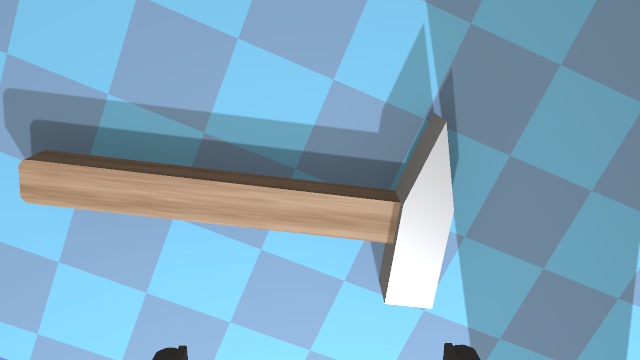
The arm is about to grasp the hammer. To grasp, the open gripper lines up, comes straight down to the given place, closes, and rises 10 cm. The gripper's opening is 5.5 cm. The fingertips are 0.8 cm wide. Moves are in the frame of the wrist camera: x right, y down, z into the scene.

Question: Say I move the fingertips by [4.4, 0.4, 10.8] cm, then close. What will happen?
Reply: The fingers miss it, and close on air.

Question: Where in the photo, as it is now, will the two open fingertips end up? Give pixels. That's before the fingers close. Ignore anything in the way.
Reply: [355, 278] and [481, 277]

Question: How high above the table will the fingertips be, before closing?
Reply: 3.4 cm

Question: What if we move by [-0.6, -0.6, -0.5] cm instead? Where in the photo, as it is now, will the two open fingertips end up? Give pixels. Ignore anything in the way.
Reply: [151, 340] and [418, 337]

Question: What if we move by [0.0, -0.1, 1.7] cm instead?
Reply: [206, 330] and [426, 328]

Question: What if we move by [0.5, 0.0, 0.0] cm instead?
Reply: [211, 359] and [465, 357]

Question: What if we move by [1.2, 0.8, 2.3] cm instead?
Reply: [256, 356] and [466, 354]

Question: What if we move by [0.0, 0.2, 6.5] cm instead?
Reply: [238, 297] and [396, 296]

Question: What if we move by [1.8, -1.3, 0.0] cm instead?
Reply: [270, 297] and [523, 294]
